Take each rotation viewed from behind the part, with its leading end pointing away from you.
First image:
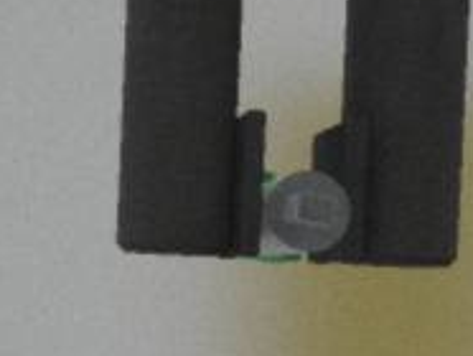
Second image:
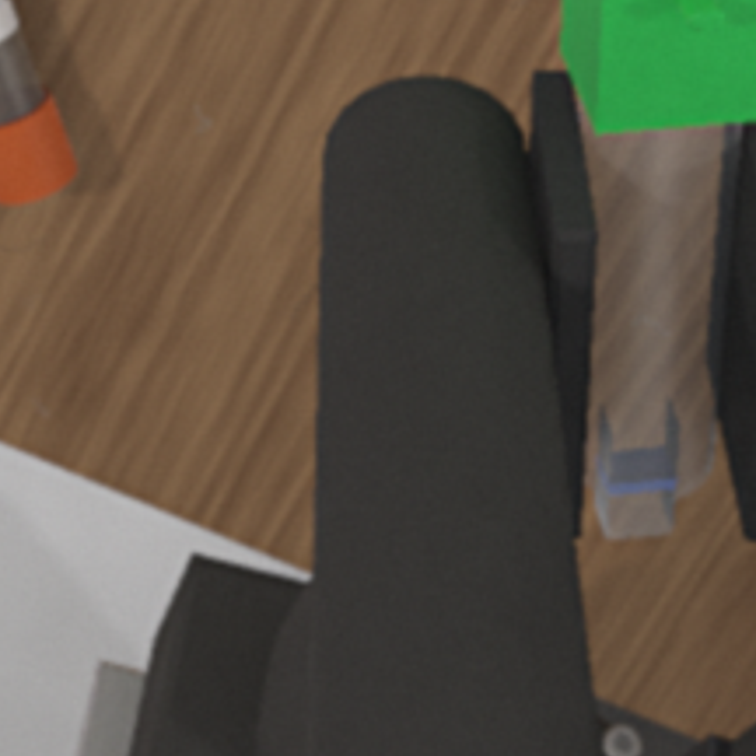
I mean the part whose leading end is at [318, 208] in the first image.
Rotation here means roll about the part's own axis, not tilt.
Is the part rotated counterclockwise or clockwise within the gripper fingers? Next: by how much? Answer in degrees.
Counterclockwise, 9°
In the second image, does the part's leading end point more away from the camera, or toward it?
Away
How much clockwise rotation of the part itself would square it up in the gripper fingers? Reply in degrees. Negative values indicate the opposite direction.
+9
